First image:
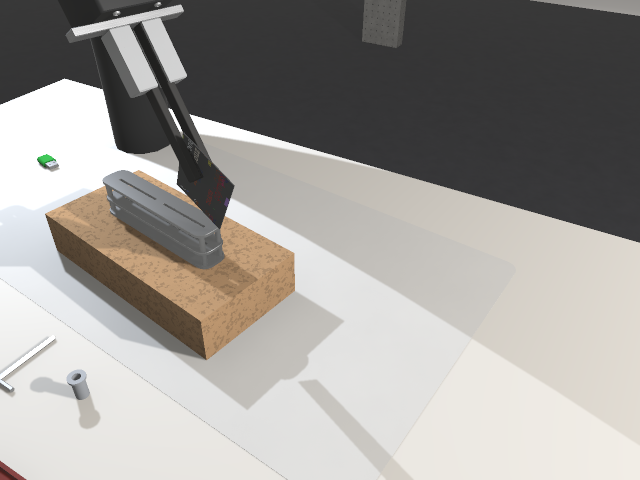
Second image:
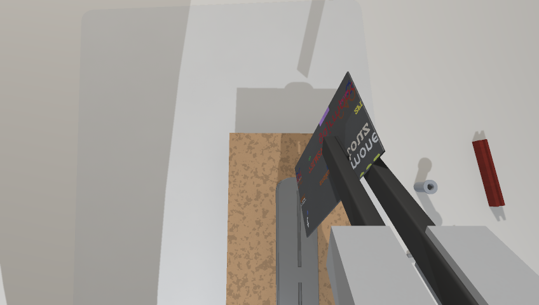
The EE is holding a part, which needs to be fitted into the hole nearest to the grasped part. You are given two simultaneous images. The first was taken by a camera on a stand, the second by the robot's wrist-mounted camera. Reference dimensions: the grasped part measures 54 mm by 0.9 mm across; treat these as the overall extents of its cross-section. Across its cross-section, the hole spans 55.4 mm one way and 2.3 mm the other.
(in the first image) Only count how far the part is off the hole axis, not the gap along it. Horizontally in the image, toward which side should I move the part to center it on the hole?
The left.

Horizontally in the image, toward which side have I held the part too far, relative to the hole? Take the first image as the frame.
The right.

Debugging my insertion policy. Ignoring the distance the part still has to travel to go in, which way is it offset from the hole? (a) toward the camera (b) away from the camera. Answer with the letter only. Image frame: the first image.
a

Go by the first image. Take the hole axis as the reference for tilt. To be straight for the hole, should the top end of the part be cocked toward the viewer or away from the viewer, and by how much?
Away from the viewer, 34°

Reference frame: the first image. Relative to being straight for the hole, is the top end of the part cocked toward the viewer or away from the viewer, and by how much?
Toward the viewer, 34°

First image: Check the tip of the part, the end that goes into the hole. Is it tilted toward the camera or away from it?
Away from it

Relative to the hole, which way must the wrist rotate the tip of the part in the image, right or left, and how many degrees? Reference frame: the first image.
Right, 7 degrees

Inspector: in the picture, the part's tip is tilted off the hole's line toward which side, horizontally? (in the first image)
Left
